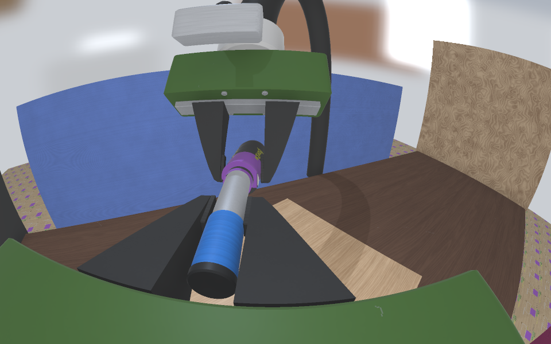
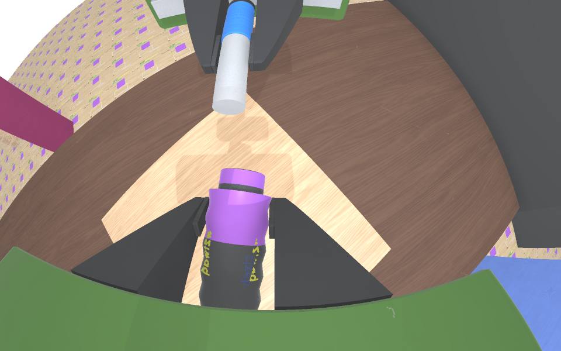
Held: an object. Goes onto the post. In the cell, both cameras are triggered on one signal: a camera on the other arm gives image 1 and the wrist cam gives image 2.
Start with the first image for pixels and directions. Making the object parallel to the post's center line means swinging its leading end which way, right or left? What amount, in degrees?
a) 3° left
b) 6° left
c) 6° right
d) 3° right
c
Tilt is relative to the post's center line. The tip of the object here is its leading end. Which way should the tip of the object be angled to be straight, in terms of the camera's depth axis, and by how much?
Toward the camera, 3°
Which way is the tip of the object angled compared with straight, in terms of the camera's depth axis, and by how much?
Away from the camera, 3°
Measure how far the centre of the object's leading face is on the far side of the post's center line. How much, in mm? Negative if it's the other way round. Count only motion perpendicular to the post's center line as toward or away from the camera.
18.1
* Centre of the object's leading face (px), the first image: (236, 185)
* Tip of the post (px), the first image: (237, 181)
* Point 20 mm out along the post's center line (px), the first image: (241, 167)
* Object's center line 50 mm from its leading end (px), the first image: (249, 159)
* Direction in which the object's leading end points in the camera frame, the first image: [-0.09, 0.43, -0.90]
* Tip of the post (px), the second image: (228, 107)
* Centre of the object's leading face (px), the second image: (243, 173)
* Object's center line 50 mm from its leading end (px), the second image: (231, 275)
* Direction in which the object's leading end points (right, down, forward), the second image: [0.11, -0.98, 0.20]
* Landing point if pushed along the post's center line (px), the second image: (245, 122)
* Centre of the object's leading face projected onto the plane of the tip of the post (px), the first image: (231, 205)
